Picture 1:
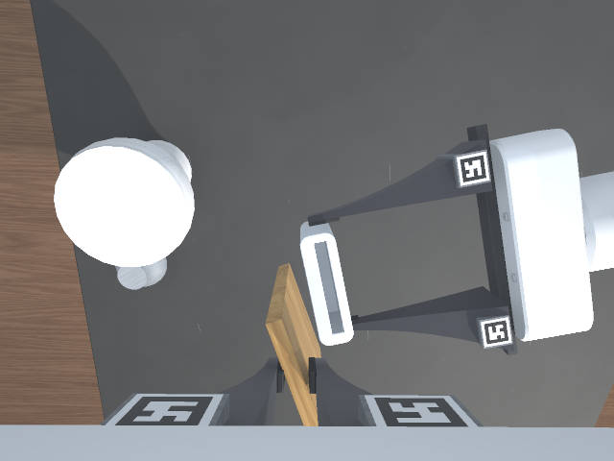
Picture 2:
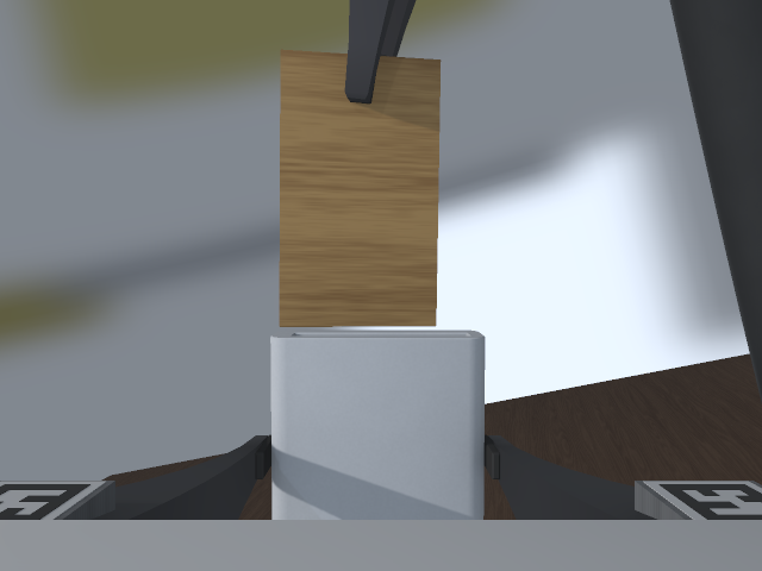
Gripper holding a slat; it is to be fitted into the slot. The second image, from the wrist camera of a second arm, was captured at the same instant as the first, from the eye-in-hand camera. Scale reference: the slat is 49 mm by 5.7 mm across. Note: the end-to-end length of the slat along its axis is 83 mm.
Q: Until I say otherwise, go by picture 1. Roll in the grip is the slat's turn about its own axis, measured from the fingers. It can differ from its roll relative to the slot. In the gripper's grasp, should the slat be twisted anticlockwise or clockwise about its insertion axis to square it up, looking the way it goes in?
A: Clockwise
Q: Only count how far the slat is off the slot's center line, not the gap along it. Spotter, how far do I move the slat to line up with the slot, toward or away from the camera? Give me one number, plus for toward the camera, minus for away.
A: +8.9 mm
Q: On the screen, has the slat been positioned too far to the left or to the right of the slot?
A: It has been positioned too far to the left.
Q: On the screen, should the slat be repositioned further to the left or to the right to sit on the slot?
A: It should be repositioned further to the right.
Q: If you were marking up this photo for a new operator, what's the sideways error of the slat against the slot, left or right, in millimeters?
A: Left, 16.0 mm
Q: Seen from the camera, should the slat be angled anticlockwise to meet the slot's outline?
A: No
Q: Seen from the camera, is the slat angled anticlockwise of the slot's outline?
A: Yes
